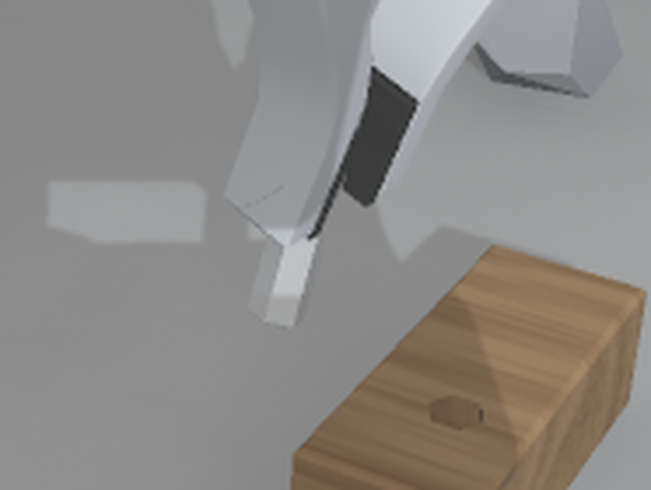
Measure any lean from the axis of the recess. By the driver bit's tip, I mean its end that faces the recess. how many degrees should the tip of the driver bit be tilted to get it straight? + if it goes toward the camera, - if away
-13°
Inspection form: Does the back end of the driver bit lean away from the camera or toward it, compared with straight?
The back end leans 13° away from the camera.
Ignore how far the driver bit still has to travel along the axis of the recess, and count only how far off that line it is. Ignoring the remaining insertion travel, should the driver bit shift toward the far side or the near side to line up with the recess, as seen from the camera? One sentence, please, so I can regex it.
It should shift toward the far side.
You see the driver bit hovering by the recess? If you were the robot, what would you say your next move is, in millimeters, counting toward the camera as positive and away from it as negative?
-3.1 mm
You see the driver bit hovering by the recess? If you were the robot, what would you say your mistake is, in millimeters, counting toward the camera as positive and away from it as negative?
+3.1 mm
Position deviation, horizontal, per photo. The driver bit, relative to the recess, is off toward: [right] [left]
Left
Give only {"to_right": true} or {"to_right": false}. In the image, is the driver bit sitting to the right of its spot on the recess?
{"to_right": false}
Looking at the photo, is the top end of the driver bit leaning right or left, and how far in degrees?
Right, 12°
